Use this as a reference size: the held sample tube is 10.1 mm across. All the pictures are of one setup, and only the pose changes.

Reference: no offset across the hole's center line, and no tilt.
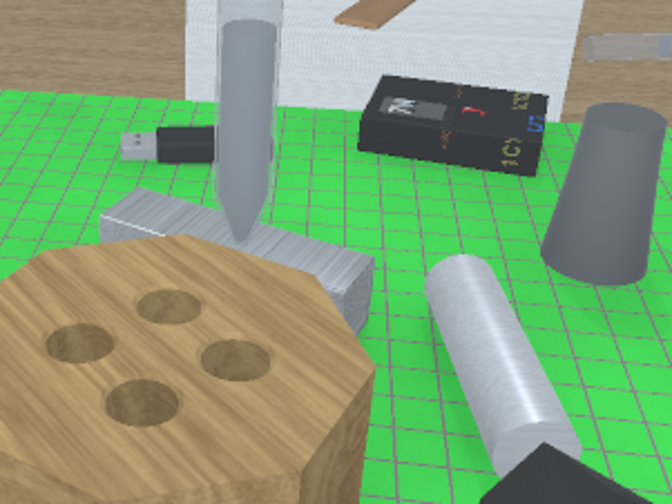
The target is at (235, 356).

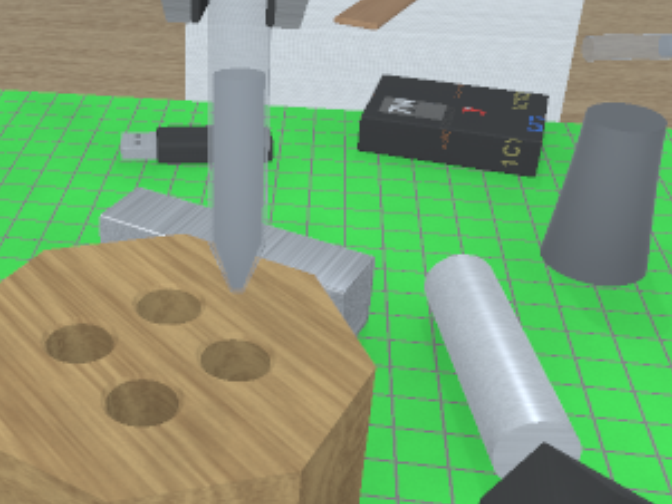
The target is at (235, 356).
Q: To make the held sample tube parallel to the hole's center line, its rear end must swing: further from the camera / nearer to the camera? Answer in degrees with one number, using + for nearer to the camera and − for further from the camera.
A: 9

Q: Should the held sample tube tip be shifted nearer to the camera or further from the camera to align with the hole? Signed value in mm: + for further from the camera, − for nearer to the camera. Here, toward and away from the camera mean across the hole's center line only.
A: 2
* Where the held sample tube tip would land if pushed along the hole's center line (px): (234, 361)

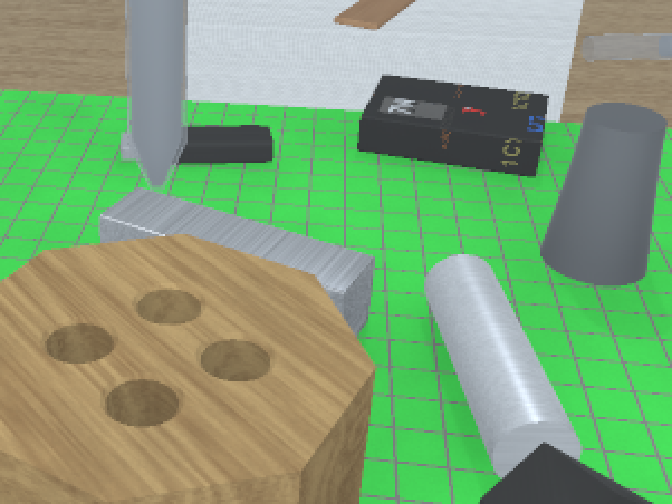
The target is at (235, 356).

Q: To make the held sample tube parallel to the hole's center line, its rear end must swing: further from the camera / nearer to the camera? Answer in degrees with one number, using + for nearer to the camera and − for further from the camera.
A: 0

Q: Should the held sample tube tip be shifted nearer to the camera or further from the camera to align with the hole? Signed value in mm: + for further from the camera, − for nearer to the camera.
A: -4
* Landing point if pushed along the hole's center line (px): (157, 339)

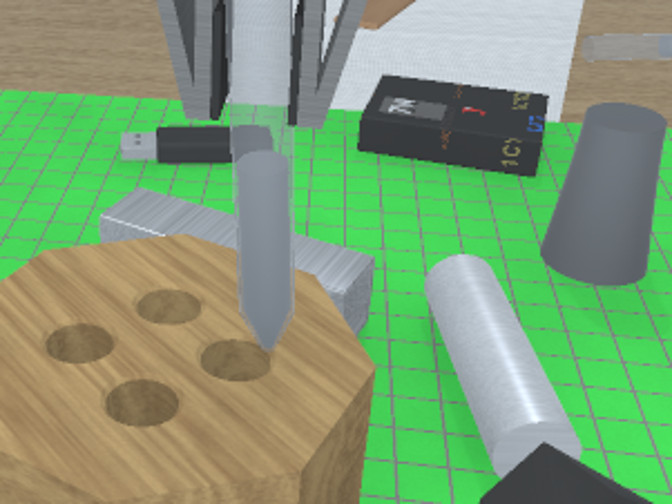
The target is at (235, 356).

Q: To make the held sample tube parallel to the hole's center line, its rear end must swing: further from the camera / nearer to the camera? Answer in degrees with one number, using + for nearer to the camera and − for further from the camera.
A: -3

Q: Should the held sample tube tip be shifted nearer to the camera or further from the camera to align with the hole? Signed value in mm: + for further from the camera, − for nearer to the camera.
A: 0
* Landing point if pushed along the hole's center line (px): (267, 358)

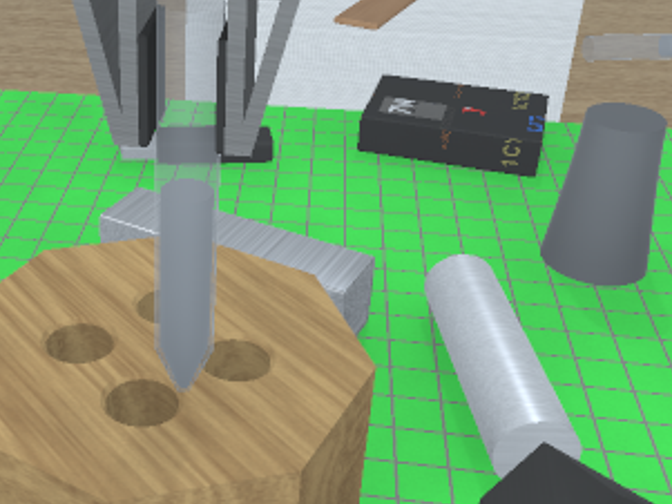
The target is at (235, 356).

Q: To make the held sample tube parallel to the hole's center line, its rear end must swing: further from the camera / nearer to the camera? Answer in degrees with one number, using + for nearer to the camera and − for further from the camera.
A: 1

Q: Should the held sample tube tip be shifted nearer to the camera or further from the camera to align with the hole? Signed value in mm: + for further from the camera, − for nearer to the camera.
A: 12
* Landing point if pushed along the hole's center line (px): (183, 396)

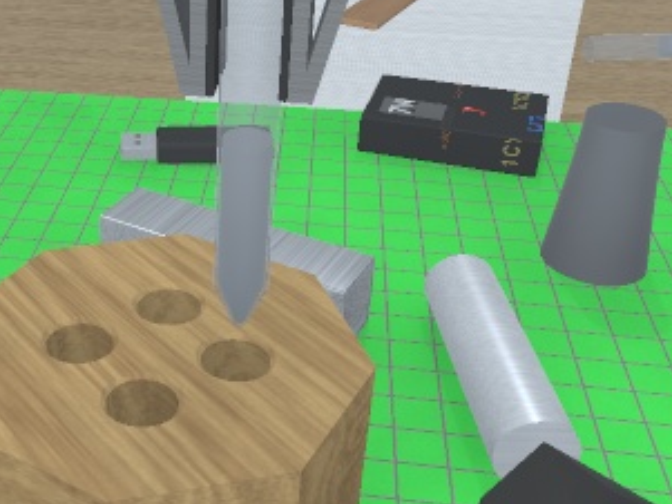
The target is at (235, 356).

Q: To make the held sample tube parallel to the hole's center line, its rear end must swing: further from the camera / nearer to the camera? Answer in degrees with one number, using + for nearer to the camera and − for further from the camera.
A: -4

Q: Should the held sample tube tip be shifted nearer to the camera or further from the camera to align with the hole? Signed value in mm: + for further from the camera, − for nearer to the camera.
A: -4
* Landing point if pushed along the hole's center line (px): (238, 344)

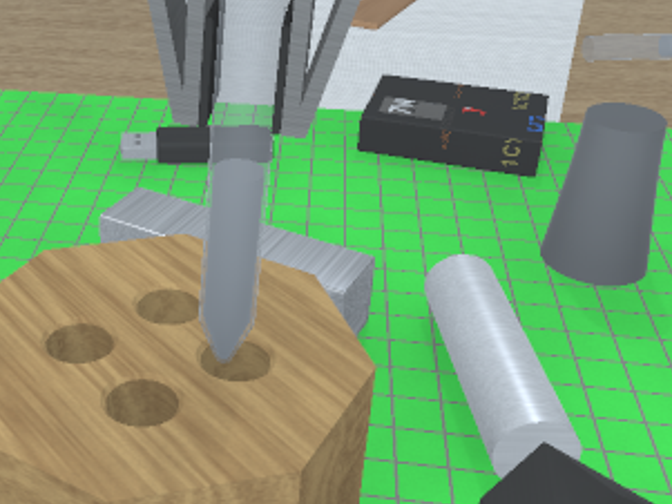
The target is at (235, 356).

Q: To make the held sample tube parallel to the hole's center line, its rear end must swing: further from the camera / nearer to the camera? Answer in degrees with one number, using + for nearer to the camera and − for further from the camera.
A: 0

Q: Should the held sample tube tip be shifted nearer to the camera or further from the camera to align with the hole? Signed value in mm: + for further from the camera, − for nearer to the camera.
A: 3
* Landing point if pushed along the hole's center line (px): (223, 364)

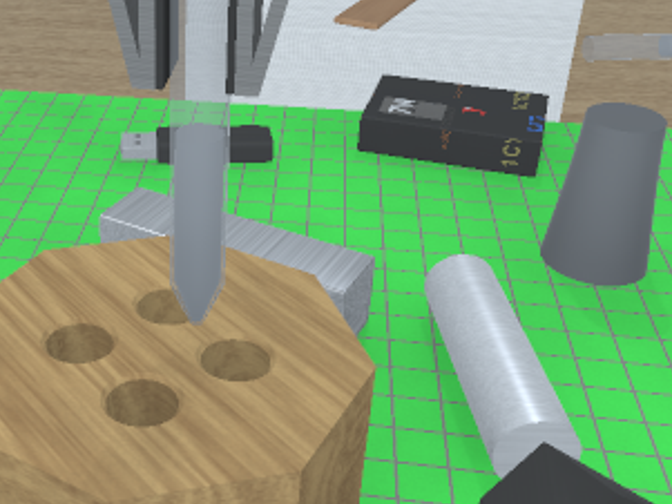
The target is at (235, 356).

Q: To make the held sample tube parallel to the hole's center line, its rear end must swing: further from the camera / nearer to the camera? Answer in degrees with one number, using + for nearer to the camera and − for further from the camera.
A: 0

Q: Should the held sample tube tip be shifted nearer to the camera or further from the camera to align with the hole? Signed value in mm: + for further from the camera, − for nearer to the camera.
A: -4
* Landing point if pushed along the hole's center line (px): (195, 340)
